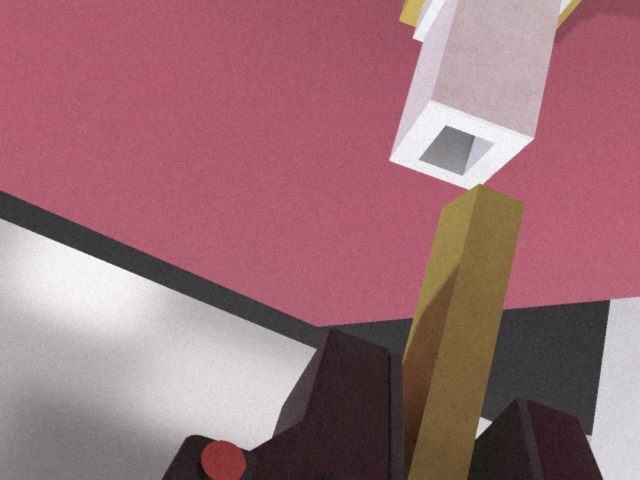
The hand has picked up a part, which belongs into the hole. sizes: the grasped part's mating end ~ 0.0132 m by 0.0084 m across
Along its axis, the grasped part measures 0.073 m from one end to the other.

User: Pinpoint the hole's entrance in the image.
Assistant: x=454, y=152
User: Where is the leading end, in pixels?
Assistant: x=481, y=205
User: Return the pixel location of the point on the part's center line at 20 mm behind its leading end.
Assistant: x=455, y=317
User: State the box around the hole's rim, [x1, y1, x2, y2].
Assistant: [417, 124, 496, 176]
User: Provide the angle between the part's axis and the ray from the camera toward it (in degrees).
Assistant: 64
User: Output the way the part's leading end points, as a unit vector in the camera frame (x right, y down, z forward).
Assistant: [0.29, -0.90, 0.32]
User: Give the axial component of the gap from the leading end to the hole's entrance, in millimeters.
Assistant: 7.9
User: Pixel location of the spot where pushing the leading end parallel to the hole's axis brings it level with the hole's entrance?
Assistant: x=490, y=165
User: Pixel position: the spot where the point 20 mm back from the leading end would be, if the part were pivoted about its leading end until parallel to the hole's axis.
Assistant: x=456, y=317
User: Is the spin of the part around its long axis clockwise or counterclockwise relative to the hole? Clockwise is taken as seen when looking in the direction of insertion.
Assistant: clockwise
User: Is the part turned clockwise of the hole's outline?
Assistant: Yes.
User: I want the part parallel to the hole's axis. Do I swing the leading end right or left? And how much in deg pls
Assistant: 1 degree left
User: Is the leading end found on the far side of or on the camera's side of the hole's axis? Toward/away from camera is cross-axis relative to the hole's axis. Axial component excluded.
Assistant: far side
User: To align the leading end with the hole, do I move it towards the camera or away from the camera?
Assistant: towards
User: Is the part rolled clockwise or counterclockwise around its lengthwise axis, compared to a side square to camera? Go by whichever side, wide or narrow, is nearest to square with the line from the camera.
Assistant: clockwise
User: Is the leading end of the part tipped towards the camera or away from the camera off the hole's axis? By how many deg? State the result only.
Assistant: 1 degree towards
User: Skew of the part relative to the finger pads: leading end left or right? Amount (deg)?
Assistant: 0 degrees
